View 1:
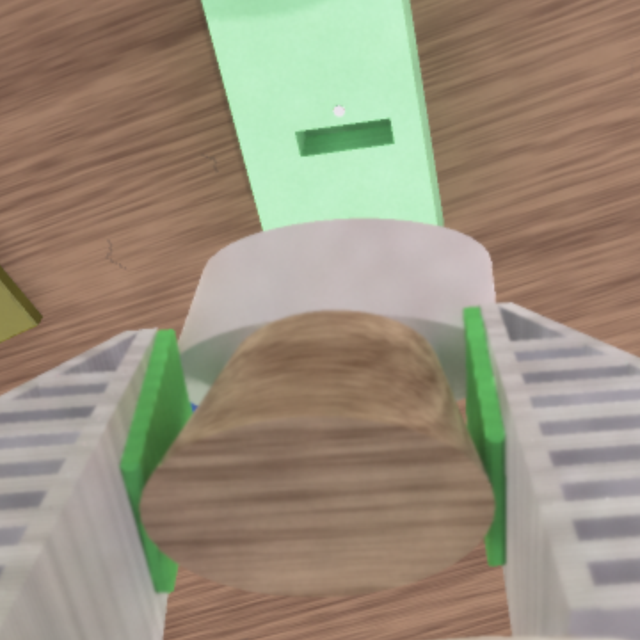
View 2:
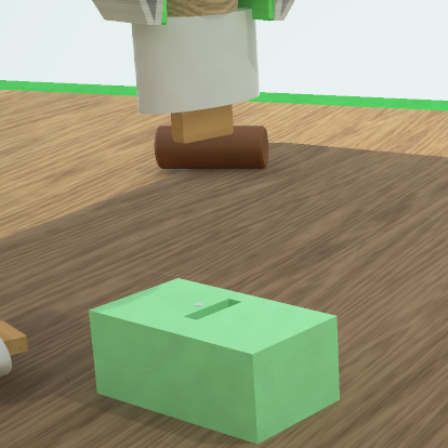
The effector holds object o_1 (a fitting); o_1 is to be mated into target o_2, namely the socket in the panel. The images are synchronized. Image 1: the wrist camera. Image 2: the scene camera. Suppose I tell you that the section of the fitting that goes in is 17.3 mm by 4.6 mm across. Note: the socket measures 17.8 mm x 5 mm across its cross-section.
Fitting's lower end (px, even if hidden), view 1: (350, 237)
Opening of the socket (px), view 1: (344, 137)
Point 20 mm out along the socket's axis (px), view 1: (337, 184)
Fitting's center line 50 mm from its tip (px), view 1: (323, 464)
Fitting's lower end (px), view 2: (203, 137)
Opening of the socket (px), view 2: (213, 309)
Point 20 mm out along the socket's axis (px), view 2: (208, 239)
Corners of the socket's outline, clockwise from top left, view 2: (183, 316), (228, 298), (242, 301), (196, 319)
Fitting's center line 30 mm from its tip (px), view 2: (196, 24)
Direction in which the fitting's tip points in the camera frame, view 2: [0.00, 0.95, 0.32]
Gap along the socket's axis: 47.0 mm
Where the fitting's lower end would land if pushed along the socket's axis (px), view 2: (214, 302)
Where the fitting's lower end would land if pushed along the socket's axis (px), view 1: (365, 115)
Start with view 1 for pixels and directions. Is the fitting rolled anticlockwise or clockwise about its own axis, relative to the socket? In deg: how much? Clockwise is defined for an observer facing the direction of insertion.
Clockwise, 5 degrees
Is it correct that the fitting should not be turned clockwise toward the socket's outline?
Yes
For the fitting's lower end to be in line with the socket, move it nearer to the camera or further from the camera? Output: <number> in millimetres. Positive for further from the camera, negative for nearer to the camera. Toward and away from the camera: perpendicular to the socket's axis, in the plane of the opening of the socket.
5.0
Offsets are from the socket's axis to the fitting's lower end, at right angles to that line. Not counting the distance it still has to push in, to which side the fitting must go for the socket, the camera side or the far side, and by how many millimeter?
To the far side, 5.0 mm.
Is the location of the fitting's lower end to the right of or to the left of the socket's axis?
Right
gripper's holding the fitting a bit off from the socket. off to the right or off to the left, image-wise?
to the right
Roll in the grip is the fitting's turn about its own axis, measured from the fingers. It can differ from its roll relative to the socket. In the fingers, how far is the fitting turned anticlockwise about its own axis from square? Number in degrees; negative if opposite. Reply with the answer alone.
1
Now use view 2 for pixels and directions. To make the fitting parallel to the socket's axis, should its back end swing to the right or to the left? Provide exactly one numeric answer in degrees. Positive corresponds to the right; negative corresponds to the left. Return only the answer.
0
